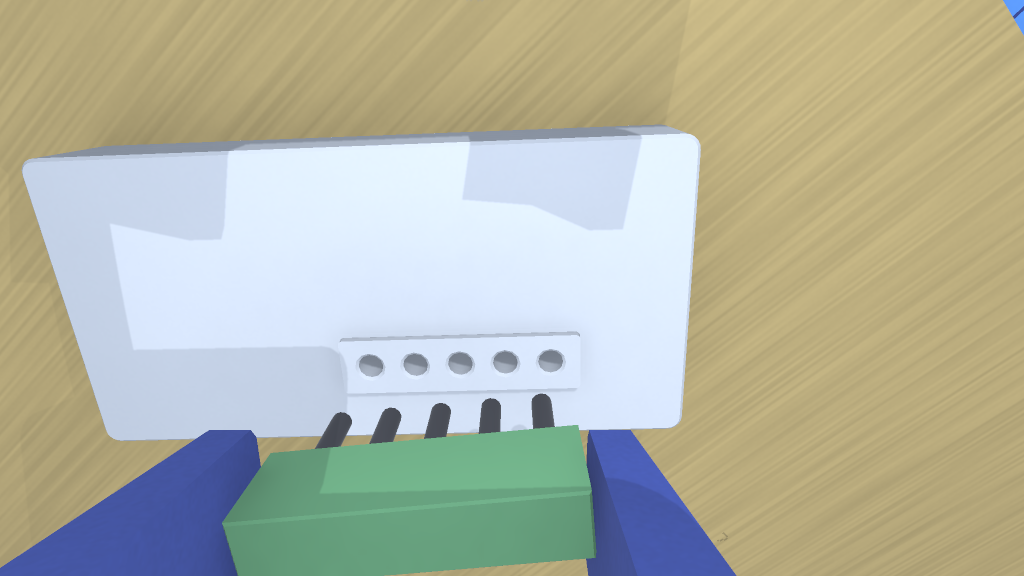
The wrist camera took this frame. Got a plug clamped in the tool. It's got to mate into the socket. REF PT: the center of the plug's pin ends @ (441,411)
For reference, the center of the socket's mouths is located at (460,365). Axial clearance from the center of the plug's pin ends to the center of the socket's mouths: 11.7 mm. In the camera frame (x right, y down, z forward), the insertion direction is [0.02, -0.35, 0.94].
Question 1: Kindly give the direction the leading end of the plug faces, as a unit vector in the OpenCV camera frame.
[0.00, -0.30, 0.96]

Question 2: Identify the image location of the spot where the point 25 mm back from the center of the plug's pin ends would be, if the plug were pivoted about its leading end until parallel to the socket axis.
(413,526)

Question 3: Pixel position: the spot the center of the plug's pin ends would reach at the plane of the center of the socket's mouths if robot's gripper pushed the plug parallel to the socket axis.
(449,376)

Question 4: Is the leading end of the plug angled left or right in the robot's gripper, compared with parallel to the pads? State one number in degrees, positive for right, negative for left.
0

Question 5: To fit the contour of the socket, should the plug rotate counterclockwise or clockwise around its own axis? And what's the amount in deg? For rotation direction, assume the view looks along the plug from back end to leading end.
clockwise, 4°

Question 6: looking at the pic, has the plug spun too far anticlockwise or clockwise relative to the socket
anticlockwise

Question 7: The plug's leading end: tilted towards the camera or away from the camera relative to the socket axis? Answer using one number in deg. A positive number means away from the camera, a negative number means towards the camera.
3

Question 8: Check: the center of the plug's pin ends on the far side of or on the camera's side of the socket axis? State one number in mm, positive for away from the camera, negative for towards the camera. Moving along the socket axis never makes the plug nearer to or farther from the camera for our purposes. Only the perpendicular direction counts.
2.6

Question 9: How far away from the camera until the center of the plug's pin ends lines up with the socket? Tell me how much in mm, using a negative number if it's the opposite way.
-2.6

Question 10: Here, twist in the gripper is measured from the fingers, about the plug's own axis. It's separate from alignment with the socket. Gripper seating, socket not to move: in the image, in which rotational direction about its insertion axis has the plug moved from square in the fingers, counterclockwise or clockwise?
Counterclockwise

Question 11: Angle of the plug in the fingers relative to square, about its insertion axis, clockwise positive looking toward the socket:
-6°

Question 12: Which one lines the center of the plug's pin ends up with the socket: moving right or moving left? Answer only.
right

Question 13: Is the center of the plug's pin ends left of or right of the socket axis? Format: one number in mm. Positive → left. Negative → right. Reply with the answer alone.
1.3
